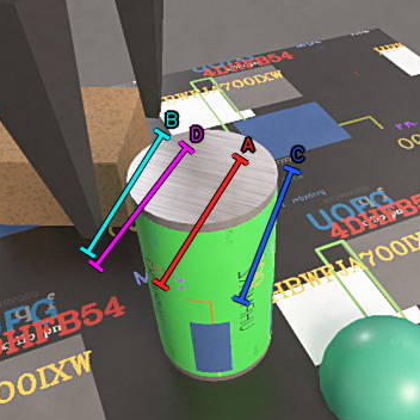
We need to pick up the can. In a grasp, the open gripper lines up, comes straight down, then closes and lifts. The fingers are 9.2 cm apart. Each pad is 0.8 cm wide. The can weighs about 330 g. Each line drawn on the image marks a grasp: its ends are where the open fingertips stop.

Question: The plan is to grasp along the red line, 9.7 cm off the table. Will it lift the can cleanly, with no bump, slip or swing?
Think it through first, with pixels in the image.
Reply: Open fingertips: (160, 284) and (240, 159)
Way in: clear.
The fingers overlap it by 2.5 cm from their tips.
Width at the pads: 6.5 cm
Once gripped, the pads press on it head-on.
Weight: about 330 g
Center of mass: (210, 265), 0.0 cm horizontally from the middle of where it's gripped
The pads can hold that.
Answer: Yes.
